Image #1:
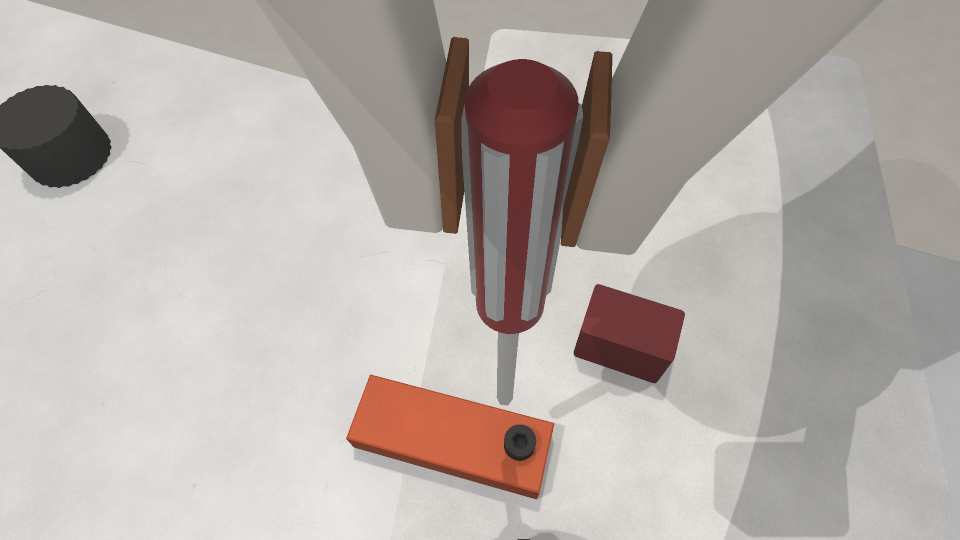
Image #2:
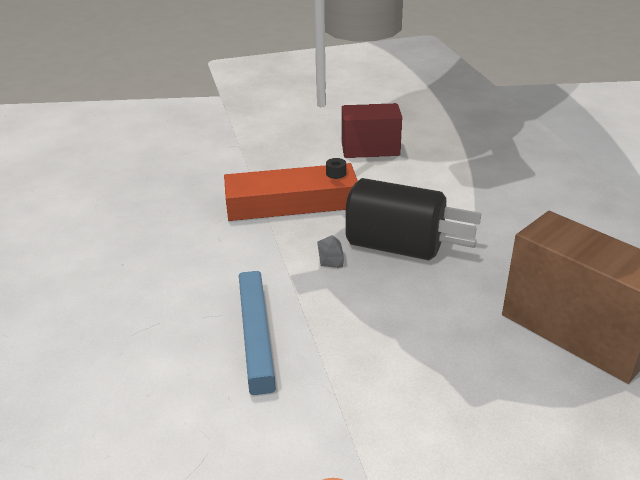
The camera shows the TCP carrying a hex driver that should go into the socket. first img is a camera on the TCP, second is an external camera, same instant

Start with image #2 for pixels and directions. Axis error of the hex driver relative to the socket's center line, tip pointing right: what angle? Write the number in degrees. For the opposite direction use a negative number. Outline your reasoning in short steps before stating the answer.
Tip at (321, 105)
50 mm back along its center line: (319, 13)
If it were straight, that would be at (319, 13)
The difference has a component of 0.0 px left
At about 1.98 px/mm, that's 0.0 / 1.98 = 0.0 mm
Its tail end leans asin(0.0 / 50) = 0° that way
So: 0
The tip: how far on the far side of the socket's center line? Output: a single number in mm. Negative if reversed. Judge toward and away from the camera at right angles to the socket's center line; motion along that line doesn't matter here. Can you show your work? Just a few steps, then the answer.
Image #2: tip at (321, 105), socket at (336, 162)
Image #1: tip at (504, 398), socket at (520, 440)
Let g be the gap along the axis, d the offset away from image #2's camera, and s the offset to the right in image #2
s ≈ -7.7 mm
In image #2 it looks 31.1 mm out along the axis: 0.87 g + 0.48 d + 0.01 s = 31.1
In image #1 it looks 11.7 mm out along the axis: 0.23 g + 0.95 d - 0.21 s = 11.7
Solving: g = 34.6 mm, d = 2.2 mm
So: +2.2
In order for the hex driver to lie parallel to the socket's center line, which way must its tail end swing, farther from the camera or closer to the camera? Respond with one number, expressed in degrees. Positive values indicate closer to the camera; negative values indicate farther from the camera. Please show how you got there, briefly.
If it were straight, the hex driver would be seen about 66° from end-on
It's seen about 66° from end-on
Its tail end leans 66 - 66 = 0°
So: 0
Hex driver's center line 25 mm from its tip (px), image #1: (506, 372)
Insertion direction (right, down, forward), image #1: [0.02, 0.48, 0.88]
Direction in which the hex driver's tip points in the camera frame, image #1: [0.02, 0.48, 0.88]
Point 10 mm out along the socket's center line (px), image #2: (335, 147)
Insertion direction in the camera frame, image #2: [0.02, 0.82, 0.58]
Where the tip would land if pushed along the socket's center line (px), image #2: (322, 161)
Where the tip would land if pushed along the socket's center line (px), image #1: (503, 426)
